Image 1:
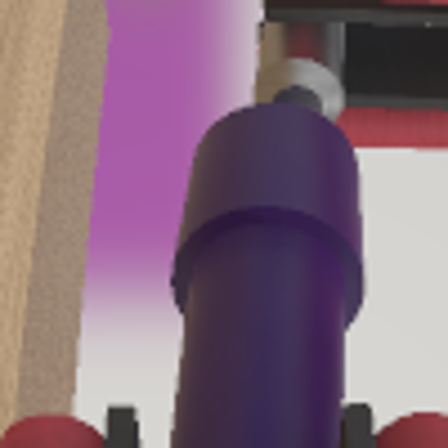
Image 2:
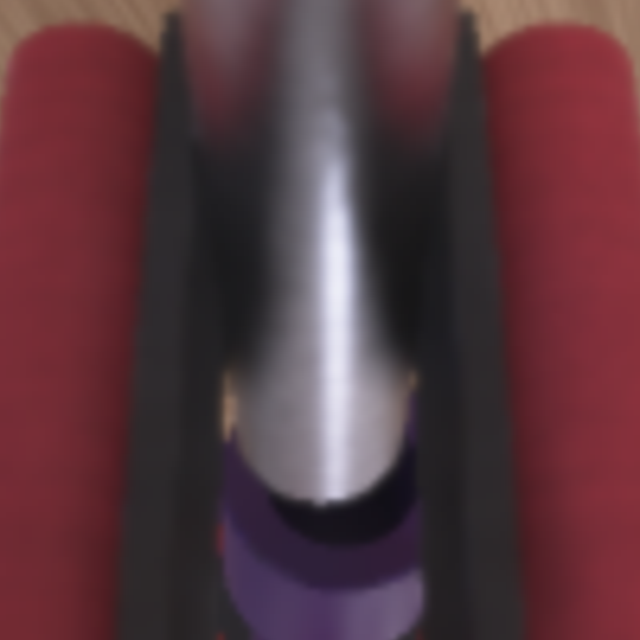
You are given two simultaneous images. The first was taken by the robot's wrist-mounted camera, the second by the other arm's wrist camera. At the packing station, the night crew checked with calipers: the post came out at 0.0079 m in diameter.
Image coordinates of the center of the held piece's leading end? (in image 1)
(275, 173)

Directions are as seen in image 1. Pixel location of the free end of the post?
(297, 107)

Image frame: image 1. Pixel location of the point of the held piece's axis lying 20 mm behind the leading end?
(264, 330)

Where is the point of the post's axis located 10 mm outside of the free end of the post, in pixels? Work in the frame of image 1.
(291, 169)

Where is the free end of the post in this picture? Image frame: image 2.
(319, 435)

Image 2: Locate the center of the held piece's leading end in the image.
(342, 473)

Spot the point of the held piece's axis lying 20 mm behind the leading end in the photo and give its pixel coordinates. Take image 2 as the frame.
(326, 582)

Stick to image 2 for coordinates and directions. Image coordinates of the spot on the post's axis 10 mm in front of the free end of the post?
(319, 502)

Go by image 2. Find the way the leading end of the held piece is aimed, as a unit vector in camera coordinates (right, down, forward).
[0.04, -0.50, -0.87]

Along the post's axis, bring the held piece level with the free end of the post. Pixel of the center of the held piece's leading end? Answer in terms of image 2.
(345, 410)

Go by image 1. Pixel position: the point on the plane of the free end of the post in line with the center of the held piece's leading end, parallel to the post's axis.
(281, 118)

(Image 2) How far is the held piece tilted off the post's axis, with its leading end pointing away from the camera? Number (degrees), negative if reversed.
+1

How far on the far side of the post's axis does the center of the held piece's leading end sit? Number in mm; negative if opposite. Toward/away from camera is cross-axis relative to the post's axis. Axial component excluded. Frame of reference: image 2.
+1.3

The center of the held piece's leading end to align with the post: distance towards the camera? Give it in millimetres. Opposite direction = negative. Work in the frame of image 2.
+1.3

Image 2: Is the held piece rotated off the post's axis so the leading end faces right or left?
right

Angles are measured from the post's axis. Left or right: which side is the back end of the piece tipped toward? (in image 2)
Left
